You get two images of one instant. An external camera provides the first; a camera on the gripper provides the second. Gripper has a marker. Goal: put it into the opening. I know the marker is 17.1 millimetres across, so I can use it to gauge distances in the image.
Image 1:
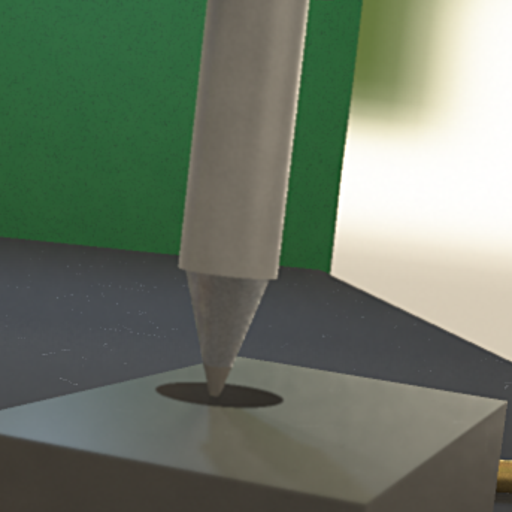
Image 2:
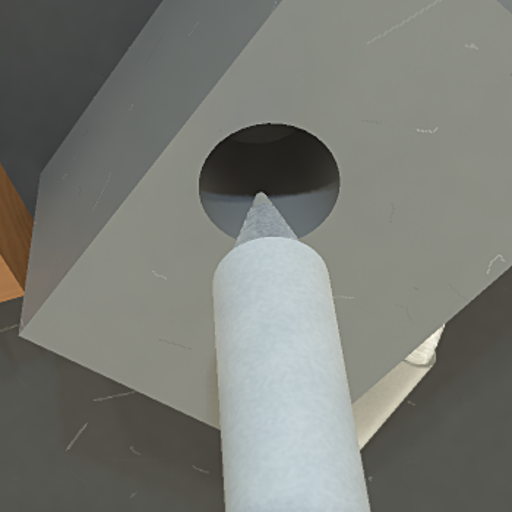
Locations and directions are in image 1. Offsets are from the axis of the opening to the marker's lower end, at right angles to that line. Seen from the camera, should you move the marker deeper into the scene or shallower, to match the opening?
Deeper

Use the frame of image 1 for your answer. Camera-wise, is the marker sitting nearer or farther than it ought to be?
nearer
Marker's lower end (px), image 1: (214, 395)
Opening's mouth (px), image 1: (220, 394)
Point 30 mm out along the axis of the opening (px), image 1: (238, 228)
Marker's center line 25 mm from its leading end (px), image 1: (230, 255)
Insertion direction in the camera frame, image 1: [-0.13, 0.99, 0.08]
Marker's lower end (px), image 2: (260, 197)
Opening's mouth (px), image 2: (269, 187)
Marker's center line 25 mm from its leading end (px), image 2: (272, 297)
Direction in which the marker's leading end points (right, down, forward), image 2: [-0.09, -0.75, 0.65]
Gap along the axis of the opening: 0.2 mm
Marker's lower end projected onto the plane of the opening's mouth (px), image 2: (260, 196)
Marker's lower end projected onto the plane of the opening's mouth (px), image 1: (214, 395)

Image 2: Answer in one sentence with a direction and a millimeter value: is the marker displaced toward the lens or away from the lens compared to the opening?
It is displaced 1.5 mm away from the lens.

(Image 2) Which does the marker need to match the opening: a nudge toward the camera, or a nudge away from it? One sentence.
It needs a nudge toward the camera.

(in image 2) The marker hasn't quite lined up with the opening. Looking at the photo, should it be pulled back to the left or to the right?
It should be pulled back to the right.

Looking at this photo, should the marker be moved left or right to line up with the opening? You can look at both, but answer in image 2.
It should be moved right.
